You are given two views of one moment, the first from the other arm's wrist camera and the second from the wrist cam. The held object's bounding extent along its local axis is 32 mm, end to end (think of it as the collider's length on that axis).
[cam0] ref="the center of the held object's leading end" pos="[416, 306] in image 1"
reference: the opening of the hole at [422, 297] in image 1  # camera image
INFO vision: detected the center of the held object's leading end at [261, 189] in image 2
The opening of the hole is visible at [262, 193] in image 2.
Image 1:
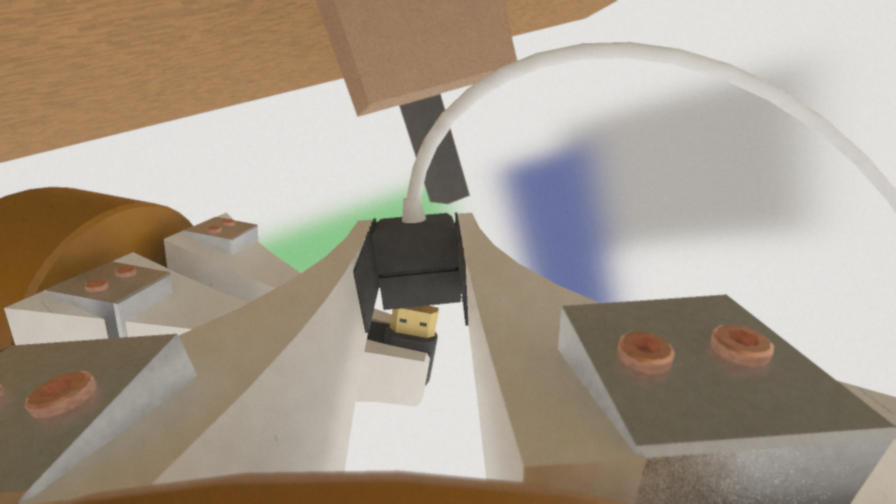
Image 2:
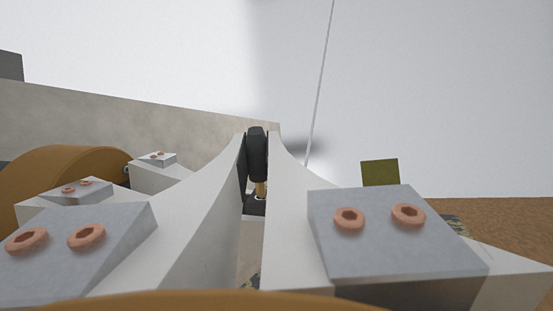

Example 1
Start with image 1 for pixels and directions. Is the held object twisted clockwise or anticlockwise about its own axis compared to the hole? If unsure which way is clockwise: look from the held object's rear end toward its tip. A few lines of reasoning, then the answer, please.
Across its tip, its midline runs from [393, 302] to [438, 310]
Matched to the hole, that would run from [392, 304] to [439, 308]
So it's rolled about 9° anticlockwise
Answer: Anticlockwise

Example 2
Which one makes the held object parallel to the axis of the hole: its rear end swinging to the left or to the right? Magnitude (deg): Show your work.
Tip at [416, 306]
10 mm back along its center line: [411, 334]
If it were straight, that would be at [419, 335]
The difference has a component of 7.4 px to the left
At about 3.23 px/mm, that's 7.4 / 3.23 = 2.3 mm
Its rear end leans asin(2.3 / 10) = 13° that way, so its tip points to the right
Answer: 13° right

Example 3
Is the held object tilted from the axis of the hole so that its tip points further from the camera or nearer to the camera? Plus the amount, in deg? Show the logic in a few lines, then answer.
Tip at [416, 306]
10 mm back along its center line: [411, 334]
If it were straight, that would be at [419, 335]
The difference has a component of 1.1 px further from the camera
At about 1.72 px/mm, that's 1.1 / 1.72 = 0.6 mm
Its rear end leans asin(0.6 / 10) = 3° that way, so its tip points nearer to the camera
Answer: 3° nearer
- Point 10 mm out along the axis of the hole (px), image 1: [425, 326]
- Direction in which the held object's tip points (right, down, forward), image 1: [0.16, -0.91, -0.37]
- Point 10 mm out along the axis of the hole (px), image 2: [260, 175]
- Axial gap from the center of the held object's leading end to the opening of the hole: 3.0 mm
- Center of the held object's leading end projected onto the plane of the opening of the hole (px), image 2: [261, 195]
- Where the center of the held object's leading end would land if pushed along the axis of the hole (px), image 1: [415, 297]
